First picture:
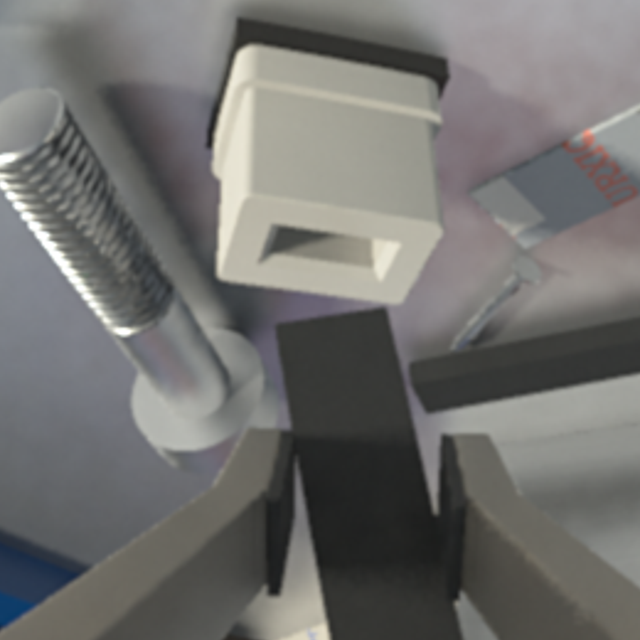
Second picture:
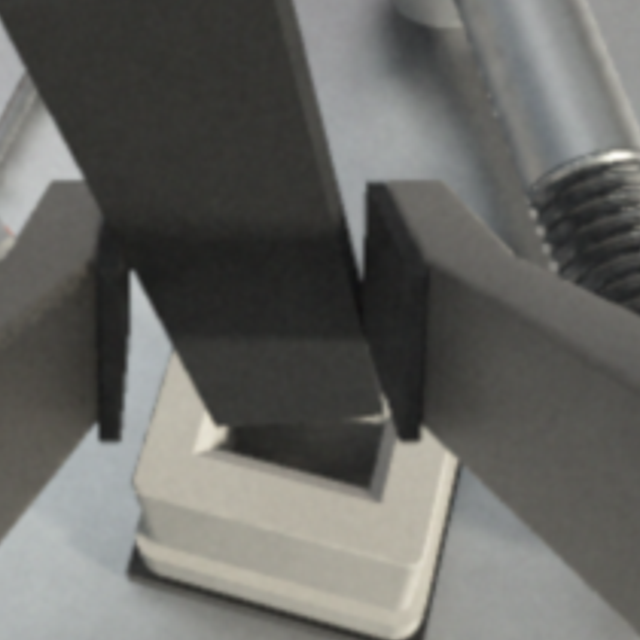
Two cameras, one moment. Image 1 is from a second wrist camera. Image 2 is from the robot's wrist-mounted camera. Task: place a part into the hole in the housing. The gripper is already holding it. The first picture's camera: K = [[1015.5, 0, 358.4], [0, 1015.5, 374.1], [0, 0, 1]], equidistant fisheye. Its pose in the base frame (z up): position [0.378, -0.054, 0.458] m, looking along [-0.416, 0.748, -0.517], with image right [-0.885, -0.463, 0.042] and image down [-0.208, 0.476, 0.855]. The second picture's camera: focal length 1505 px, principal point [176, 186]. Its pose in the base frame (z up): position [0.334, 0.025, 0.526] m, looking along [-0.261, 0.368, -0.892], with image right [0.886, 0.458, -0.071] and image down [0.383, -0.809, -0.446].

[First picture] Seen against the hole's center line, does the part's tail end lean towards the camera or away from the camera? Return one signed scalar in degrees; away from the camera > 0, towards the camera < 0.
+4

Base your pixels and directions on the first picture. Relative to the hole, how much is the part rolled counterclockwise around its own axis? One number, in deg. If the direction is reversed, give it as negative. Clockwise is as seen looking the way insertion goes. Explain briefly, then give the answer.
Across its tip, its midline runs from [278, 332] to [382, 316]
Matched to the hole, that would run from [280, 324] to [379, 324]
So it's rolled about 16° counterclockwise
Answer: +16

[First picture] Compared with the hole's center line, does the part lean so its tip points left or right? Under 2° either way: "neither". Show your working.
Tip at [330, 324]
50 mm back along its center line: [387, 601]
If it were straight, that would be at [340, 599]
The difference has a component of 47.1 px right
At about 6.55 px/mm, that's 47.1 / 6.55 = 7.2 mm
Its tail end leans asin(7.2 / 50) = 8° that way, so its tip points left
Answer: Left

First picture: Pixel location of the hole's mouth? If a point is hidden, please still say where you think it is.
[328, 253]

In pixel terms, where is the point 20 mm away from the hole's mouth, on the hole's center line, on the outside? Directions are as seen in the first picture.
[331, 345]

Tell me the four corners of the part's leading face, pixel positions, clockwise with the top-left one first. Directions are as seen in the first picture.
[277, 323], [382, 306], [381, 325], [279, 341]

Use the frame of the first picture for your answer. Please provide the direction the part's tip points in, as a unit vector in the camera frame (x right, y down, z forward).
[-0.19, -0.87, 0.45]

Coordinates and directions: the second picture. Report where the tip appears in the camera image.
[298, 392]

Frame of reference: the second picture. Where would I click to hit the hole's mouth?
[298, 432]

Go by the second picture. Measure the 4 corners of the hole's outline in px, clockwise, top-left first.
[228, 380], [386, 420], [370, 486], [210, 444]

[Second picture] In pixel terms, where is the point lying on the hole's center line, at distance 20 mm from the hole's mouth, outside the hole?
[298, 379]

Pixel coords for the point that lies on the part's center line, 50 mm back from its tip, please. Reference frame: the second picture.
[216, 176]

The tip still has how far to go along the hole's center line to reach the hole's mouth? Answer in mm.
15.6 mm

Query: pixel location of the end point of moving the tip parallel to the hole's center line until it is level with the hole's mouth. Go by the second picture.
[298, 432]

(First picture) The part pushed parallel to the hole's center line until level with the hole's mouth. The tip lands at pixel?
[328, 253]
